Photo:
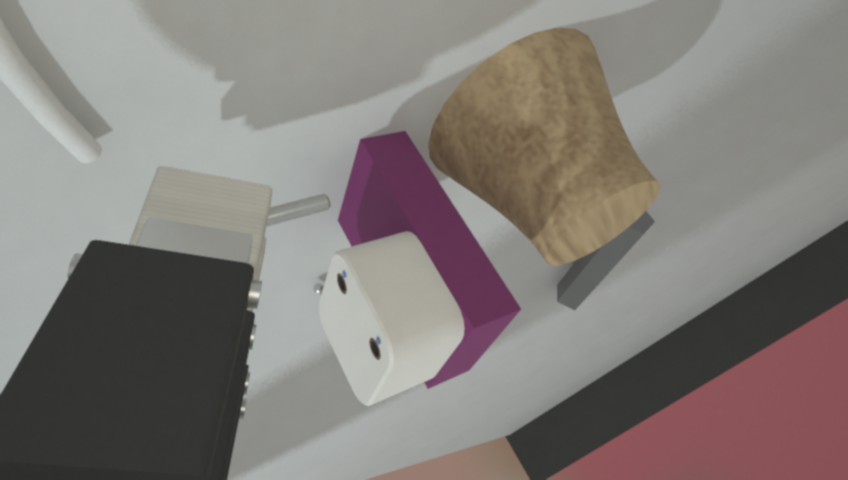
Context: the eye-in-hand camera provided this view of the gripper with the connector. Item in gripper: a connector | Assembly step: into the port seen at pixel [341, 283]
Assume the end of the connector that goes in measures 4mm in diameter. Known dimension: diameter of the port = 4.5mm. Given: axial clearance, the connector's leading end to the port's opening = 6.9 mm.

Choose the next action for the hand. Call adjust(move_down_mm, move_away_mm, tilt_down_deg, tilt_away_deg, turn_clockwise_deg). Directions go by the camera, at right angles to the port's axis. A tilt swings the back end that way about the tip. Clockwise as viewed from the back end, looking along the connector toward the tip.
adjust(21.1, 24.8, -1, -7, 0)
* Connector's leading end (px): (328, 201)
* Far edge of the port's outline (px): (339, 284)
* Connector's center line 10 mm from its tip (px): (286, 212)
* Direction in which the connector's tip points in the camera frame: [0.88, -0.28, 0.38]
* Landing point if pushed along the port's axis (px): (354, 194)
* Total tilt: 7°
